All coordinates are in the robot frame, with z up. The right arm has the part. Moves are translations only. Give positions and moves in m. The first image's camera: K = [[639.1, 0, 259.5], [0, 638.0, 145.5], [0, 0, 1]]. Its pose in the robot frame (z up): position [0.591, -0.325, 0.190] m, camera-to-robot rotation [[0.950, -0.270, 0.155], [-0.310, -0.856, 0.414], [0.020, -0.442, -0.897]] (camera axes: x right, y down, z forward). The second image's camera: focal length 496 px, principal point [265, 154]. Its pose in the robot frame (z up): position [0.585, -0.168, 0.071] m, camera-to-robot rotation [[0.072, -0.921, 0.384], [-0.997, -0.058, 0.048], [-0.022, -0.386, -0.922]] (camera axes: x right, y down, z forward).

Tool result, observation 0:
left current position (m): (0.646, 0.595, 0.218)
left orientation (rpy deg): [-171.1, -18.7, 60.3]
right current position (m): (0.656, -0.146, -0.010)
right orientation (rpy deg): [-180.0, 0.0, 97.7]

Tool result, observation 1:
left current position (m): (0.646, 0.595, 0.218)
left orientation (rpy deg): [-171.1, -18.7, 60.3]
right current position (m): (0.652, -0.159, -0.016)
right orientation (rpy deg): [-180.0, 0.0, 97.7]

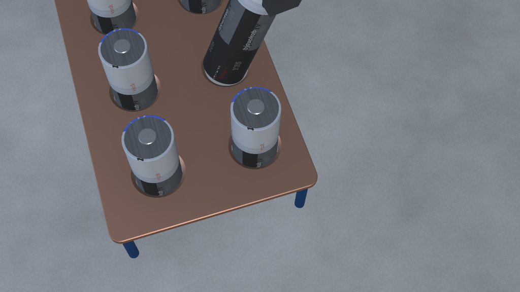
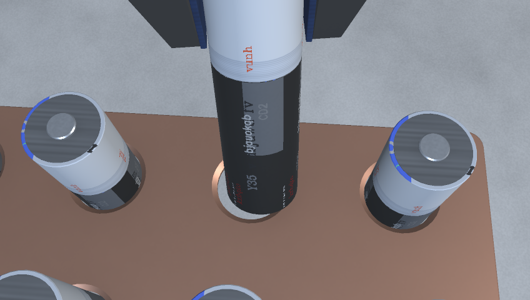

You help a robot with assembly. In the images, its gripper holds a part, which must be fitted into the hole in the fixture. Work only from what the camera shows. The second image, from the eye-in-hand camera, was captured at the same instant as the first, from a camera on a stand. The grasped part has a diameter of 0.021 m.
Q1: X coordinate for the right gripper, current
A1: 0.652
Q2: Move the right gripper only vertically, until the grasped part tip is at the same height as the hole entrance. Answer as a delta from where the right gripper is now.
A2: (0.000, 0.000, -0.005)
